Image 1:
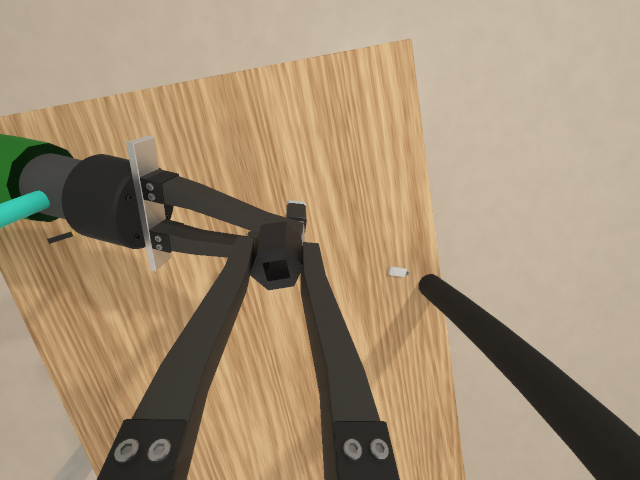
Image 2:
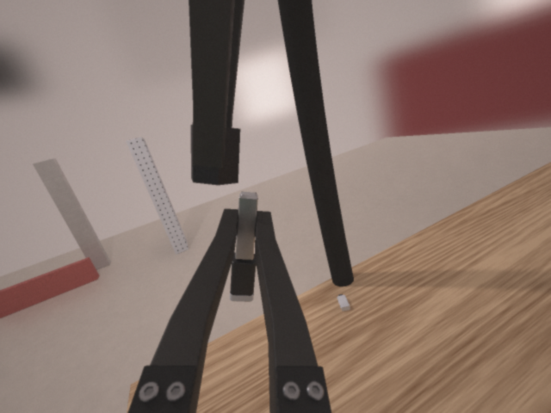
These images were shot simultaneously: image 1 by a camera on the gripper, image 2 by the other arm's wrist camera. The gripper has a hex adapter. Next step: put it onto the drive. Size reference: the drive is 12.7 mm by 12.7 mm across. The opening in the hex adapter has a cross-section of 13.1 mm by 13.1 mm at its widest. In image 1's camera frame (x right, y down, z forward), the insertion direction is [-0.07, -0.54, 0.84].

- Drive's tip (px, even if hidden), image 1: [295, 259]
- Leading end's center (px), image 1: [278, 240]
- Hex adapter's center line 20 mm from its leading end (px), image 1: [277, 258]
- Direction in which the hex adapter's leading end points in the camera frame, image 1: [-0.09, -0.53, 0.85]
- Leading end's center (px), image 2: [214, 180]
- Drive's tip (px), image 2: [248, 193]
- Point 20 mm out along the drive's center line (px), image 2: [250, 163]
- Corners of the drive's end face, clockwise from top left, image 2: [241, 191], [256, 192], [256, 195], [240, 194]
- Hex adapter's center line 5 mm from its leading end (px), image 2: [214, 172]
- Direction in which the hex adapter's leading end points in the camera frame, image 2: [-0.08, 0.96, 0.26]
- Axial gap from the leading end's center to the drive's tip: 9.7 mm
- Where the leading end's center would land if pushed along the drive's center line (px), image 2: [213, 195]
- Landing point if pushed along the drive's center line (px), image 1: [278, 232]

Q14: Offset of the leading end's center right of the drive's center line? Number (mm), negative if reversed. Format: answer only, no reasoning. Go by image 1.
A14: -12.3

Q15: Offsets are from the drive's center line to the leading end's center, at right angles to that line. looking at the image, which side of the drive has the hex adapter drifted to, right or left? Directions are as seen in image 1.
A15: left

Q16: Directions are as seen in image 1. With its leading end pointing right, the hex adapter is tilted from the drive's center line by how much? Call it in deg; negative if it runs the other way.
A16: -1.1

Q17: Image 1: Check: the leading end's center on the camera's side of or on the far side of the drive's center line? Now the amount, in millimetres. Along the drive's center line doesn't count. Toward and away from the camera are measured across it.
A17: 22.1 mm to the camera's side

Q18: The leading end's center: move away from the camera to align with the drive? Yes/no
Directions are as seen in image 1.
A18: Yes

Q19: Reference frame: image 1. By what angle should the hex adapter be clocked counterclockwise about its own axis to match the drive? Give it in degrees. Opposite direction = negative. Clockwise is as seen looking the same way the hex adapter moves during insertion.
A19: -15.9

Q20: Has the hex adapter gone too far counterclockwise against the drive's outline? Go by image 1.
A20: Yes

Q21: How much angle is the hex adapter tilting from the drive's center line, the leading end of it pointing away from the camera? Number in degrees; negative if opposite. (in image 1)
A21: 0.9
